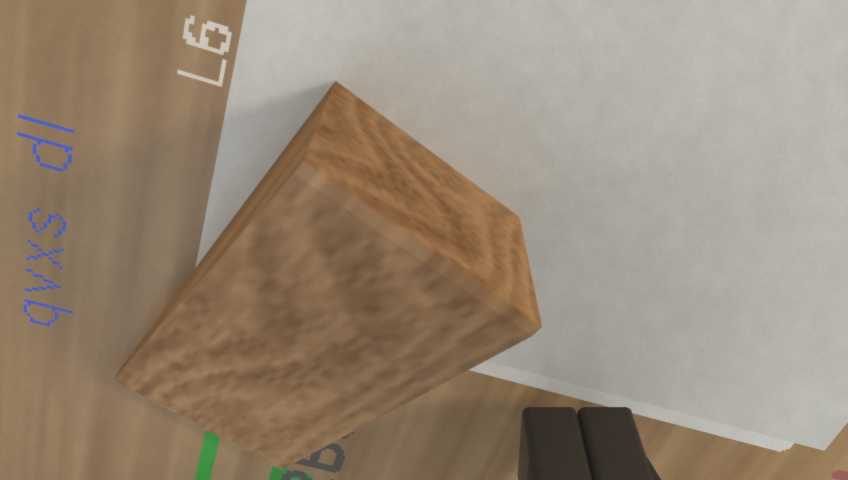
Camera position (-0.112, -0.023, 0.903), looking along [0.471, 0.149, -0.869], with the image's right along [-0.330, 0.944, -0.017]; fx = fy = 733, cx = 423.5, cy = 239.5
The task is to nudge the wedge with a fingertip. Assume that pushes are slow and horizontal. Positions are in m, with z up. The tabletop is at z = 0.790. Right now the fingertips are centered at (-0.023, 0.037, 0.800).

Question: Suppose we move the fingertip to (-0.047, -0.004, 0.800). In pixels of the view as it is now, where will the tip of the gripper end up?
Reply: (412, 282)

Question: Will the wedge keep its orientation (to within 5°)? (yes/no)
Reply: no
